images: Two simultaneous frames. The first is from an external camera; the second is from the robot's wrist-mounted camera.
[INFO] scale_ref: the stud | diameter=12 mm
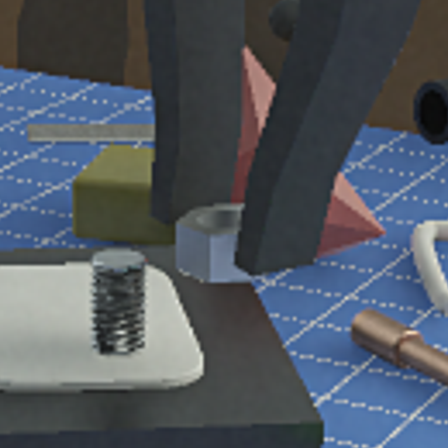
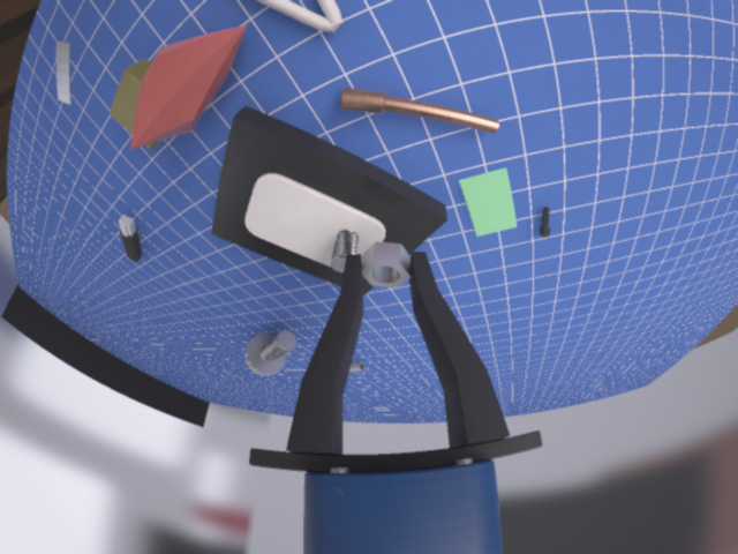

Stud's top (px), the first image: x=118, y=257
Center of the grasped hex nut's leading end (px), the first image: x=229, y=267
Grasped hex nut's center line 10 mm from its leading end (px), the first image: x=229, y=220
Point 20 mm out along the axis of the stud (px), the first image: x=120, y=165
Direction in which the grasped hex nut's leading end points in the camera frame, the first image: [0.01, 0.91, 0.42]
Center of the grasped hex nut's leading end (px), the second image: x=387, y=256
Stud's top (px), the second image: x=342, y=265
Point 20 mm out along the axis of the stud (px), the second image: x=335, y=300
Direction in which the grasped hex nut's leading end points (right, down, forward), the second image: [0.13, -0.81, 0.58]
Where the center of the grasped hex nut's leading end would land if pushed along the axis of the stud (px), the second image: x=387, y=252
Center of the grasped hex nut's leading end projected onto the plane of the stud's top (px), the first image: x=229, y=275
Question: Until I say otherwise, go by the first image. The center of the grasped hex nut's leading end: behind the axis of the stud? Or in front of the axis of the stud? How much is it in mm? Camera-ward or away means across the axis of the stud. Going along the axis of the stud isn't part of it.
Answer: 10 mm in front
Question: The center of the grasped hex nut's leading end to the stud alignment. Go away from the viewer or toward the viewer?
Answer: Away
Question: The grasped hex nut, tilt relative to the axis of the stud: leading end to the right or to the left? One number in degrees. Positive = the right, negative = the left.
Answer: 3
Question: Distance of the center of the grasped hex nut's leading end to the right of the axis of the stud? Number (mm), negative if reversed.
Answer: 23
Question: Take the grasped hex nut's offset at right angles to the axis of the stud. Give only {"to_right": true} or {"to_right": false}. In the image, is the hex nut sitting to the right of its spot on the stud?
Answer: {"to_right": true}
